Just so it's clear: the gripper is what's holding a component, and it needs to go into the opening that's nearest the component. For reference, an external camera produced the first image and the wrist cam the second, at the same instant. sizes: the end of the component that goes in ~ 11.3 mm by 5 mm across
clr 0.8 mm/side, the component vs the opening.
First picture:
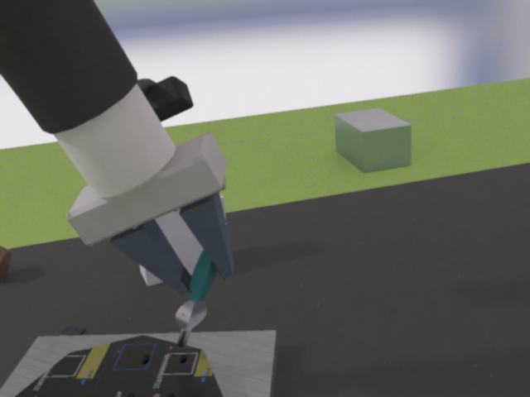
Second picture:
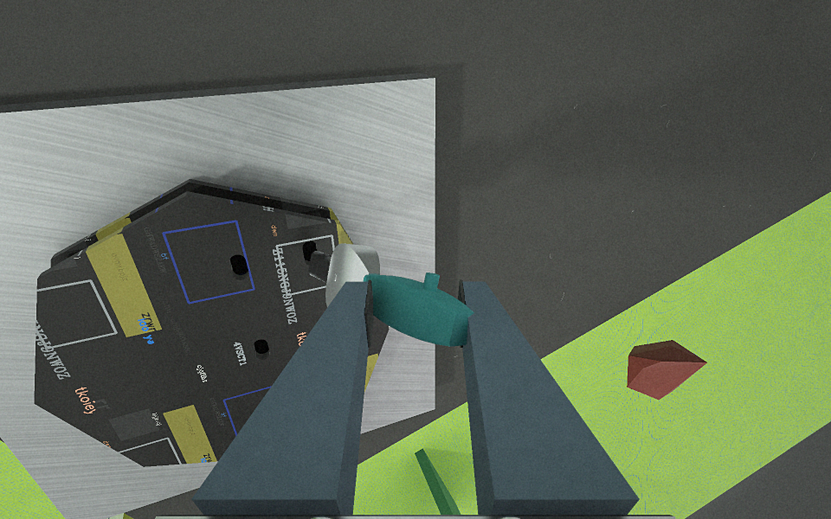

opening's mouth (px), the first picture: (183, 358)
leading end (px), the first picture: (181, 344)
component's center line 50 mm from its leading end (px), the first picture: (199, 289)
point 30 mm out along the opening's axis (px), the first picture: (178, 327)
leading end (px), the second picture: (314, 263)
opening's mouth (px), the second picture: (310, 253)
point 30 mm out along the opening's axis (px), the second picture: (323, 287)
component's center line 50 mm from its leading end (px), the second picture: (386, 295)
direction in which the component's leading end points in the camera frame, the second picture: [-0.67, -0.22, 0.71]
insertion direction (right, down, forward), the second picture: [-0.36, -0.47, 0.81]
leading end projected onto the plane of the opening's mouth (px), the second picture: (310, 250)
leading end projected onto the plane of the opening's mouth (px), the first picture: (183, 357)
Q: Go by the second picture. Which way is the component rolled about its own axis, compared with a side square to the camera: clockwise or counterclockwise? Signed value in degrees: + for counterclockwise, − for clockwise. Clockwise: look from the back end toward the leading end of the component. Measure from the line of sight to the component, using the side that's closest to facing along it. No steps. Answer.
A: +18
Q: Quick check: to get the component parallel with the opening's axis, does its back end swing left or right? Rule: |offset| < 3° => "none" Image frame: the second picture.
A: left
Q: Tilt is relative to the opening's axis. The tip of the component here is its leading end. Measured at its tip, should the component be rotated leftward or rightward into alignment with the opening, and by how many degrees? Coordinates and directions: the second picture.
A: Rightward, 23°
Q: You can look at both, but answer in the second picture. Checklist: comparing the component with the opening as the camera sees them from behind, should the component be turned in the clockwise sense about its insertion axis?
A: No
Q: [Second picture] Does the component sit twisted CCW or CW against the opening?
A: It sits twisted 24° CW.
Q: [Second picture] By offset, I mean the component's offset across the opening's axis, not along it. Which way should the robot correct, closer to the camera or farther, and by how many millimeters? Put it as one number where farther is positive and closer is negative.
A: +1.7 mm
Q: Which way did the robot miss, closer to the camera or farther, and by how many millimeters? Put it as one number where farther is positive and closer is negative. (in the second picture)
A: -1.7 mm
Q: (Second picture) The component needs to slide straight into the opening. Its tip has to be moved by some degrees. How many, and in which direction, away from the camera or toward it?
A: 6 degrees, toward the camera.
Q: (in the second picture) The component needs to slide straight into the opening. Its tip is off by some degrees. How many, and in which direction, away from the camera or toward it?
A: 6 degrees, away from the camera.
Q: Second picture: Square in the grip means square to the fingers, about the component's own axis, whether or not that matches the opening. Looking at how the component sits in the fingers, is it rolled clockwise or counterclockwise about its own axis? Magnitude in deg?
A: clockwise, 15°
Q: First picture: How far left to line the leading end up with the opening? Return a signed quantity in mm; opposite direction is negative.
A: +0.4
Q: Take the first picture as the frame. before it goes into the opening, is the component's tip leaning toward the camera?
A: yes
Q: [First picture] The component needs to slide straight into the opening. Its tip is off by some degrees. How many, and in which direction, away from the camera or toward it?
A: 3 degrees, toward the camera.
